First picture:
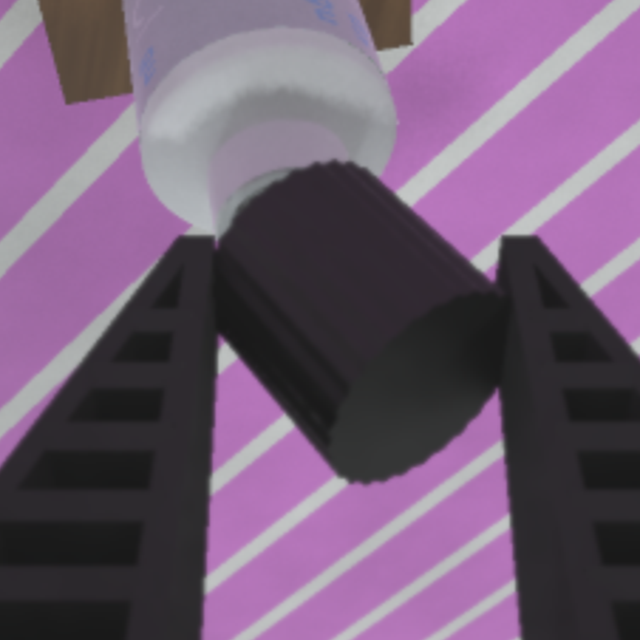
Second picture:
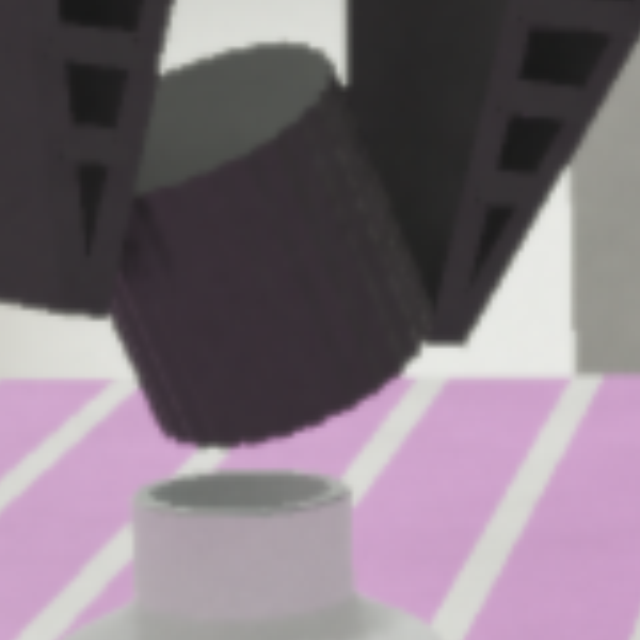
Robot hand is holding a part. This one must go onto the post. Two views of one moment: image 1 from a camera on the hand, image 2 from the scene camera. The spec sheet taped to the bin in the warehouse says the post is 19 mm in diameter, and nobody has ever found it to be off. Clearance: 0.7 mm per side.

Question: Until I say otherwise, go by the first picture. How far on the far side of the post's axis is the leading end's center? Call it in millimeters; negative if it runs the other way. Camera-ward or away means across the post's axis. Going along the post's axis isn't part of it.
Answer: -7.7
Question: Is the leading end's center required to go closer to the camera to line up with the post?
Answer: No
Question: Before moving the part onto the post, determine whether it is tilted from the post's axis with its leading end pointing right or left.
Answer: Left
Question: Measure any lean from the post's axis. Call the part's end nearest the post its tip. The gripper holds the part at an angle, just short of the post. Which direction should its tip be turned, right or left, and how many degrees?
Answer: Right, 25 degrees
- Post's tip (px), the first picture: (289, 223)
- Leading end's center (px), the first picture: (295, 251)
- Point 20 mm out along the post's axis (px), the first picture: (319, 349)
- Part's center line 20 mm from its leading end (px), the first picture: (403, 363)
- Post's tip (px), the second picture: (240, 490)
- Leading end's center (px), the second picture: (294, 366)
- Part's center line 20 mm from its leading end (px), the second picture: (207, 162)
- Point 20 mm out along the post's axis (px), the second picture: (231, 260)
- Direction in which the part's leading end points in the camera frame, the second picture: [0.37, 0.82, 0.44]
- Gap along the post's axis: 11.6 mm
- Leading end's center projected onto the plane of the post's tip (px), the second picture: (299, 502)
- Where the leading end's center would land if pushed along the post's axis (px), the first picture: (279, 181)
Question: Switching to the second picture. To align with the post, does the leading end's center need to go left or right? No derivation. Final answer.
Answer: Left
